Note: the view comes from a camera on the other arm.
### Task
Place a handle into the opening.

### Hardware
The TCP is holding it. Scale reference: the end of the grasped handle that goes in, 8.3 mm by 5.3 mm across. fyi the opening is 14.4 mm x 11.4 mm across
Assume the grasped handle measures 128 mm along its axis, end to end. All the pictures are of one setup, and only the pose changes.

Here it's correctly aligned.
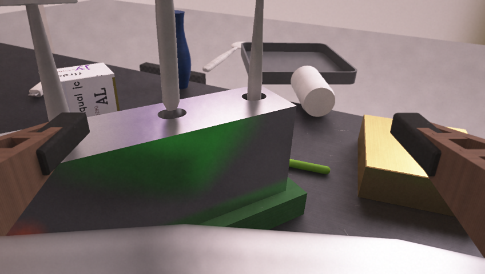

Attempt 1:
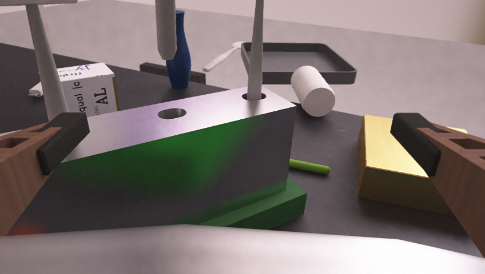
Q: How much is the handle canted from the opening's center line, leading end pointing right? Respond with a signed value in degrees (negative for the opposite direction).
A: -2
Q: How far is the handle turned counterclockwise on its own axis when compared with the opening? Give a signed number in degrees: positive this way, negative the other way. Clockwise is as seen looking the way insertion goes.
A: -1
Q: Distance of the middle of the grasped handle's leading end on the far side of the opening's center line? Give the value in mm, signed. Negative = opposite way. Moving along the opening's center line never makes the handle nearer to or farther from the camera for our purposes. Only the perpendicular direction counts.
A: -4
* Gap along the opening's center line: 29 mm

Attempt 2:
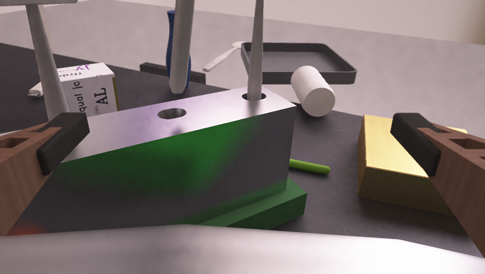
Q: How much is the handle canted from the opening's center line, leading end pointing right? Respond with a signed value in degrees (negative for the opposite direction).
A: -8
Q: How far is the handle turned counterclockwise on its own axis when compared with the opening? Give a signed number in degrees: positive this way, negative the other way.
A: 0
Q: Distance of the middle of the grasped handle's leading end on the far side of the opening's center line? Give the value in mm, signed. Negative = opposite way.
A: 1
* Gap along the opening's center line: 11 mm

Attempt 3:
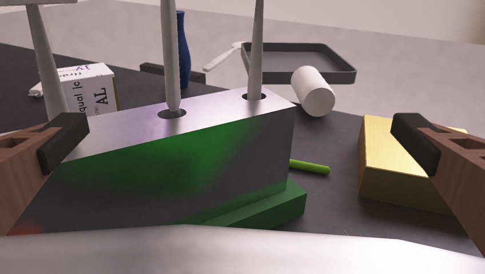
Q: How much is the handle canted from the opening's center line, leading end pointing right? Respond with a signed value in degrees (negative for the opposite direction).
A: 0
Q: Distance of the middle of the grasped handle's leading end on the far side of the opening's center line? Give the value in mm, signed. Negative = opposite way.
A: 3
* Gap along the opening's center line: 0 mm

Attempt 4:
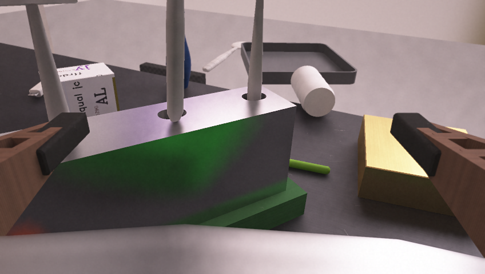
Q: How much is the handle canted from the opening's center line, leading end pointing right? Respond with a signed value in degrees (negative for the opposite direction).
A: -3
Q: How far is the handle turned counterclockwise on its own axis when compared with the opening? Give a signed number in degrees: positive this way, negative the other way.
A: 20
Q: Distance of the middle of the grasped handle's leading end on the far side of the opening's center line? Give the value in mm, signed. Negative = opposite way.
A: -9
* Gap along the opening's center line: 1 mm
